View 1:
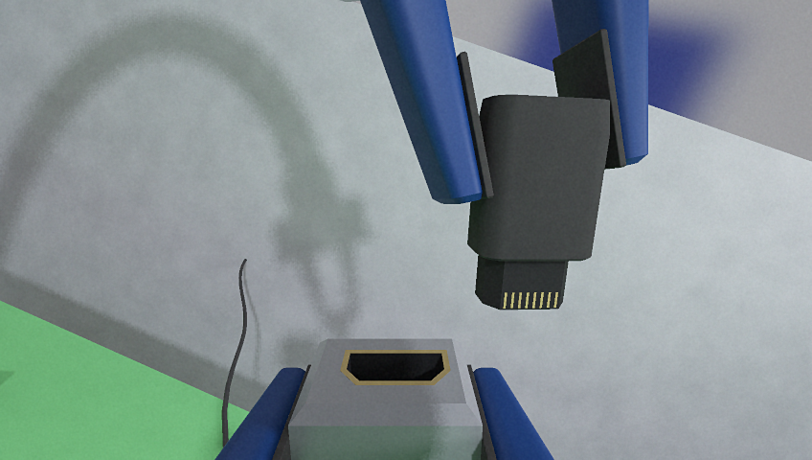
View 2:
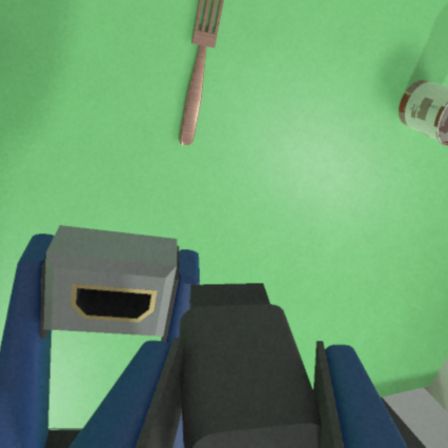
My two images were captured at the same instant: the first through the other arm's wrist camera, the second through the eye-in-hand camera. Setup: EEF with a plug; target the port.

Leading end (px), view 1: (521, 301)
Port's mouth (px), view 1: (395, 366)
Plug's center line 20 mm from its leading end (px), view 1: (531, 213)
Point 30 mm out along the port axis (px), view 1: (394, 219)
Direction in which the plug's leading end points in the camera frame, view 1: [-0.04, 0.97, 0.23]
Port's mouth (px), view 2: (113, 304)
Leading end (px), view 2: (226, 296)
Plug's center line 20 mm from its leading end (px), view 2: (237, 355)
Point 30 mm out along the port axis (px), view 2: (93, 400)
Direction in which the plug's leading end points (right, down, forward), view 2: [-0.21, -0.43, 0.88]
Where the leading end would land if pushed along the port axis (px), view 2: (223, 277)
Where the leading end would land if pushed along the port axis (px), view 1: (518, 334)

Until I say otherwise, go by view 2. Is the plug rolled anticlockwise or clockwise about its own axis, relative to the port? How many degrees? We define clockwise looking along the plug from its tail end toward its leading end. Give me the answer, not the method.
7° anticlockwise

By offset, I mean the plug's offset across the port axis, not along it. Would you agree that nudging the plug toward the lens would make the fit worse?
Yes

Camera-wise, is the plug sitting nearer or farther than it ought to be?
nearer

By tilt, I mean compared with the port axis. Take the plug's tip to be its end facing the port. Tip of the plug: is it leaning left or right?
Left.

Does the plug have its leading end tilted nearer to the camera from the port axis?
No

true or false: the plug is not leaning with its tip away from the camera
false

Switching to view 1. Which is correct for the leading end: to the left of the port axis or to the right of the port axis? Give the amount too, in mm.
25.4 mm right
